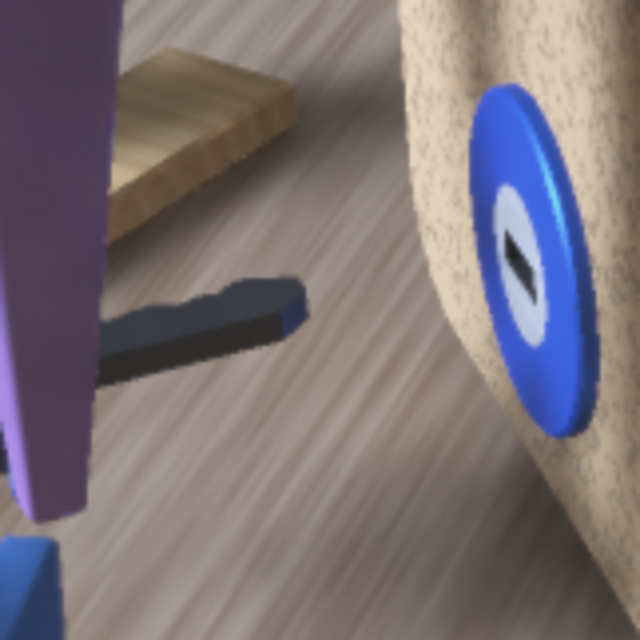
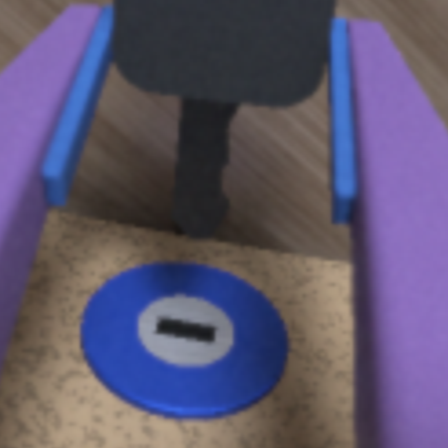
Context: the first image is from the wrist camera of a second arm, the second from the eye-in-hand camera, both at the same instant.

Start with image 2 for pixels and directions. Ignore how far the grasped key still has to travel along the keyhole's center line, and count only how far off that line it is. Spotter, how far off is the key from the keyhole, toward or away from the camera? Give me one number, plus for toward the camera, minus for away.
+1.1 mm

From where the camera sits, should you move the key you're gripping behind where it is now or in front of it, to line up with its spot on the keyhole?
Behind

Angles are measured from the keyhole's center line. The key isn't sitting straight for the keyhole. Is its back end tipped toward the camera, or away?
Away

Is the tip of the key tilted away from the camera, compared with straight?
No
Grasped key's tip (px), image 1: x=303, y=296
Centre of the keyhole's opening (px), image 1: x=520, y=265
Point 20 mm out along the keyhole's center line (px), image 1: x=288, y=311
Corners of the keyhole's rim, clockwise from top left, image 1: x=504, y=225, x=535, y=271, x=537, y=307, x=506, y=260
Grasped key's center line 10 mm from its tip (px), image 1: x=186, y=326
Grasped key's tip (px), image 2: x=200, y=233
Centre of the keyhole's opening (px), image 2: x=185, y=330
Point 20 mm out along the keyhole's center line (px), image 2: x=203, y=220
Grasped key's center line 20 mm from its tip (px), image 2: x=214, y=96
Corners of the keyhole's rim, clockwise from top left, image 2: x=158, y=316, x=216, y=326, x=213, y=343, x=155, y=333
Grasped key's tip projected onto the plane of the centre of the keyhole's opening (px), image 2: x=184, y=335
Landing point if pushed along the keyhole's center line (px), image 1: x=520, y=254
